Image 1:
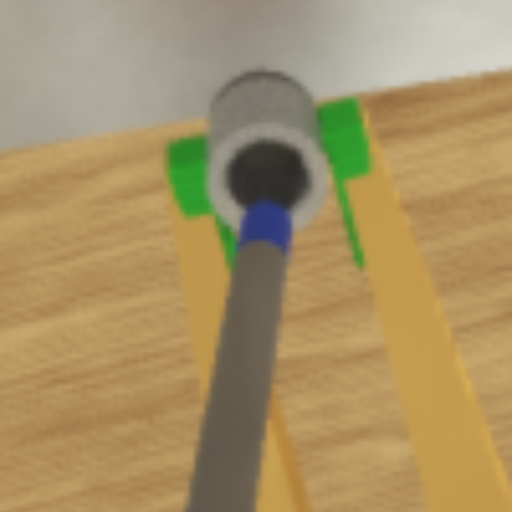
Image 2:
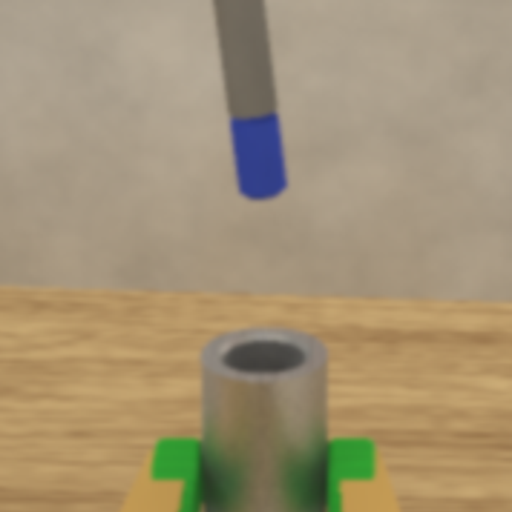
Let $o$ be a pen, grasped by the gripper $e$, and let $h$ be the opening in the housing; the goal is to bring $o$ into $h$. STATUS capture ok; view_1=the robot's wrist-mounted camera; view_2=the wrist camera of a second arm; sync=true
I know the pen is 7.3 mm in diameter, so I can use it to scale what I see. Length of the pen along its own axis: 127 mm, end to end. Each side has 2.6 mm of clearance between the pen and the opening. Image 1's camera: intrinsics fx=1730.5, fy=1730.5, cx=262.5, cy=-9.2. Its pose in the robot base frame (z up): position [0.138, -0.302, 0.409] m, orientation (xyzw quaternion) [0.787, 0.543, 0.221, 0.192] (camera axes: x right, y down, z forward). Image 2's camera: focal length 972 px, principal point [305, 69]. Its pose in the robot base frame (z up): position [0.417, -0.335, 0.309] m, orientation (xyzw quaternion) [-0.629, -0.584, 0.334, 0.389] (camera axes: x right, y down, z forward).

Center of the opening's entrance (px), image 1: [267, 180]
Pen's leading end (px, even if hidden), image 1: [267, 222]
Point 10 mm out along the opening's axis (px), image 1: [269, 204]
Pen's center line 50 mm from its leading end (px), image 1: [235, 418]
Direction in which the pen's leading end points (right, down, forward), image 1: [0.07, -0.32, 0.95]
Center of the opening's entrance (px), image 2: [264, 352]
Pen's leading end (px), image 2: [263, 194]
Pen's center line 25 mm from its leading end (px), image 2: [242, 29]
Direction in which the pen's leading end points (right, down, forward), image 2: [0.11, 0.97, 0.19]
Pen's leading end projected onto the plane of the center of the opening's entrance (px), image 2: [264, 345]
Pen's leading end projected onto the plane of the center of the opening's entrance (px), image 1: [263, 165]
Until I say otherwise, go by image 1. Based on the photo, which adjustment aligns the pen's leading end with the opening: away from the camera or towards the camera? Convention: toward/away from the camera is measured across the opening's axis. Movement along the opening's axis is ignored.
Away
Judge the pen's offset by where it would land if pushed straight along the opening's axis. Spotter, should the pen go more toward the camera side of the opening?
No
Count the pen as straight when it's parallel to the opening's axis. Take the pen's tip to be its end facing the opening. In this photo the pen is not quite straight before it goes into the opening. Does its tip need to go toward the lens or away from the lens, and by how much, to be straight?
Away from the lens, 4°
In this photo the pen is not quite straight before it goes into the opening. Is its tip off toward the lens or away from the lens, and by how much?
Toward the lens, 4°
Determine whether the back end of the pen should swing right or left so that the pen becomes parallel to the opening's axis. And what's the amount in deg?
Right, 6°
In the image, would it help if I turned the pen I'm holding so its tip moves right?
No
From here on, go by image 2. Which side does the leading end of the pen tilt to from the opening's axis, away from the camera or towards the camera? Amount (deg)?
Away, 3°
